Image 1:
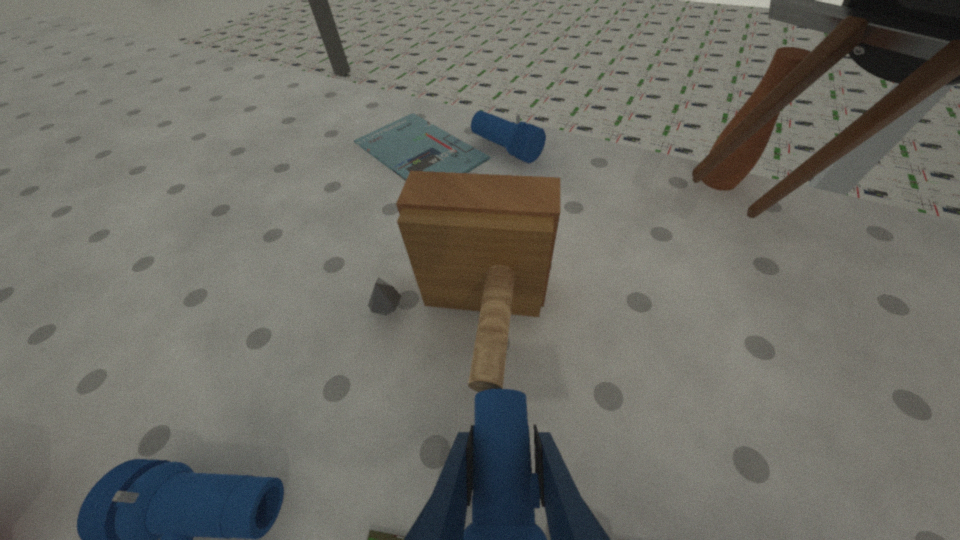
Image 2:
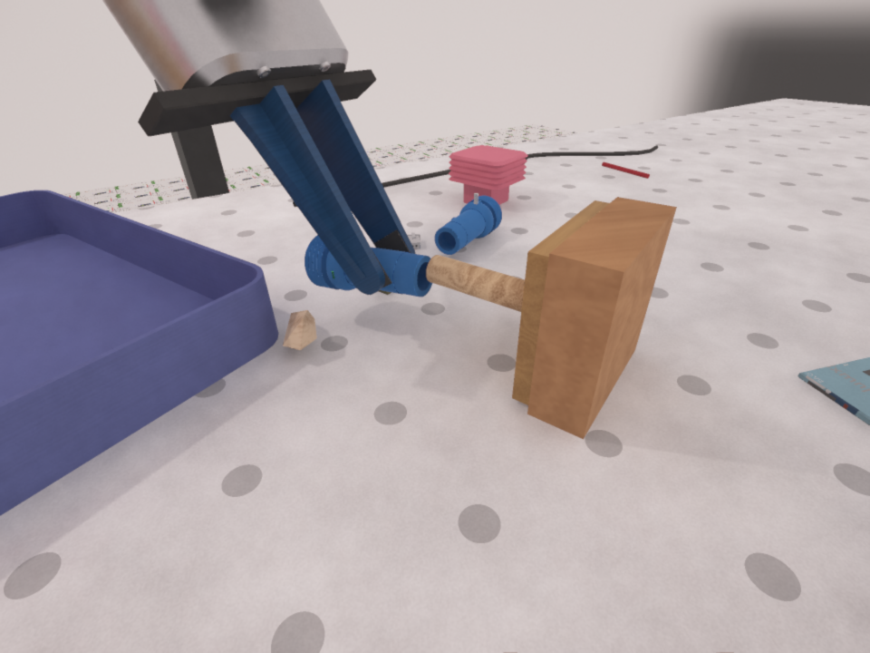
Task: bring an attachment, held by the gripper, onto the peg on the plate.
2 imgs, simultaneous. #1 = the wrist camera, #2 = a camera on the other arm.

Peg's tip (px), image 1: [485, 387]
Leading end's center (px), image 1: [500, 395]
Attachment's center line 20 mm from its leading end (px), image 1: [501, 458]
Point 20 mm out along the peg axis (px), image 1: [477, 448]
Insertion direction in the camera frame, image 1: [0.14, -0.78, 0.61]
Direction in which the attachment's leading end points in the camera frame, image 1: [0.01, -0.83, 0.56]
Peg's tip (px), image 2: [434, 268]
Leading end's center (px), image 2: [424, 276]
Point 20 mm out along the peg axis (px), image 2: [400, 257]
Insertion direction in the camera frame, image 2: [0.81, 0.31, -0.49]
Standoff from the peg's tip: 1.4 mm
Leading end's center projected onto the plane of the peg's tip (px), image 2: [427, 277]
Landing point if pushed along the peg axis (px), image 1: [500, 391]

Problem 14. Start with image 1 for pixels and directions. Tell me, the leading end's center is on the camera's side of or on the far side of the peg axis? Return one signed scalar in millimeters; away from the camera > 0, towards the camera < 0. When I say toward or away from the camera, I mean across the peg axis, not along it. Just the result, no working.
1.6

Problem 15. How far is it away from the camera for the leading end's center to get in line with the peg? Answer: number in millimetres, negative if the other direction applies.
-1.6

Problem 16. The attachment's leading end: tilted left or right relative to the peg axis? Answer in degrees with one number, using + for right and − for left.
-8

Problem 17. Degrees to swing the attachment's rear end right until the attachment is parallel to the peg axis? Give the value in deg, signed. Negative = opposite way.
-8

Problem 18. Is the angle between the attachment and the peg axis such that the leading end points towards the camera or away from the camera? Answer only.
Towards

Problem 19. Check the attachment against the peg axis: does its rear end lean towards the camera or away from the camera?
Away

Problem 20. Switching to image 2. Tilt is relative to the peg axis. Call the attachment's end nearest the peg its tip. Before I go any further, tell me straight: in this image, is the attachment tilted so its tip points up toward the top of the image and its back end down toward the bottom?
Yes
